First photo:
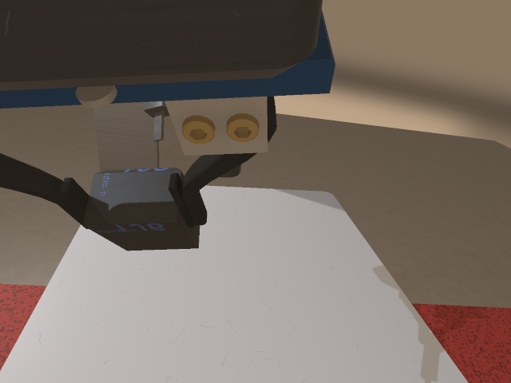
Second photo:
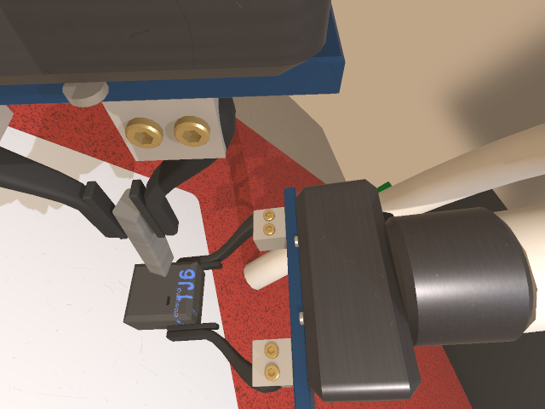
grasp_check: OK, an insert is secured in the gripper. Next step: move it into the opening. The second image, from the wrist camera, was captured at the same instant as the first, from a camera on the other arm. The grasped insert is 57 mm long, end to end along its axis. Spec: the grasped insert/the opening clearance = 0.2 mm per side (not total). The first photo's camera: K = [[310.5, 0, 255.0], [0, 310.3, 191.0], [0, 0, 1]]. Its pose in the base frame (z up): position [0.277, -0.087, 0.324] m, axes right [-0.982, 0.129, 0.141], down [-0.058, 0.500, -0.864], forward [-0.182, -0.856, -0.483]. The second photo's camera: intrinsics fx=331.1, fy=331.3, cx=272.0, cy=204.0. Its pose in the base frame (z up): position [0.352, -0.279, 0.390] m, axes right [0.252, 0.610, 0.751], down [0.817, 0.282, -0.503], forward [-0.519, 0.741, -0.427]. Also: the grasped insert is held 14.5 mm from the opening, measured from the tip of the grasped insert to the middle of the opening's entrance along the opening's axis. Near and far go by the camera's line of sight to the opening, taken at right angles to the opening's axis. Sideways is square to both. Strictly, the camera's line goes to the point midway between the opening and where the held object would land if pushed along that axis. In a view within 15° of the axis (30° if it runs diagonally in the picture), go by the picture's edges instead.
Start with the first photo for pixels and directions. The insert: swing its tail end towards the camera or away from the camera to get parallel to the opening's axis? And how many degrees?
8 degrees away
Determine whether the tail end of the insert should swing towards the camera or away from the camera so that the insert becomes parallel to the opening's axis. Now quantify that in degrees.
8 degrees away
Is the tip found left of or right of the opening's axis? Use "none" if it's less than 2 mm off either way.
Right
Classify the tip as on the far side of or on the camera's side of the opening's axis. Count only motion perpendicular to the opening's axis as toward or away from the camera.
Camera's side
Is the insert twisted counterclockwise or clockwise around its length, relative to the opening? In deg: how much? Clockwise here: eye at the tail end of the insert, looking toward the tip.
17 degrees clockwise
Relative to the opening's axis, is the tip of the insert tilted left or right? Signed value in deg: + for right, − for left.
5
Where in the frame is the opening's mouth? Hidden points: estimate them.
(134, 181)
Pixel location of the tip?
(158, 140)
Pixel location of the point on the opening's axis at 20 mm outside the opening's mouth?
(142, 133)
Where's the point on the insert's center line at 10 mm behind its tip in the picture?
(158, 115)
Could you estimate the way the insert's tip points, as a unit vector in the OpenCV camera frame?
[0.05, 0.96, -0.26]
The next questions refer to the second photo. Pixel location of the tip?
(166, 273)
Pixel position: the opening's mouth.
(168, 300)
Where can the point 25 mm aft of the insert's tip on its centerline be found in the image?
(154, 249)
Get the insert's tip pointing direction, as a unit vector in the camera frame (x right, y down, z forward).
[-0.10, 0.51, 0.86]
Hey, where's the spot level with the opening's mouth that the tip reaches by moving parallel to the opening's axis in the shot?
(176, 283)
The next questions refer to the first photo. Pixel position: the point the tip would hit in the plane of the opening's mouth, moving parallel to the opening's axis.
(153, 176)
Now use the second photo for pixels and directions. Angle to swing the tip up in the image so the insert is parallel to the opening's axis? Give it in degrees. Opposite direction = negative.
-1
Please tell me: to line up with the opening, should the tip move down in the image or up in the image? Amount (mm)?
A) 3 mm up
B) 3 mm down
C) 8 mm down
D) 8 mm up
C
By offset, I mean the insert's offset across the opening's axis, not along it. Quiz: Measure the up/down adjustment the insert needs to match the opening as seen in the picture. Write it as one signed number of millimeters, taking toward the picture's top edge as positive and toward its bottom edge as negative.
-8 mm
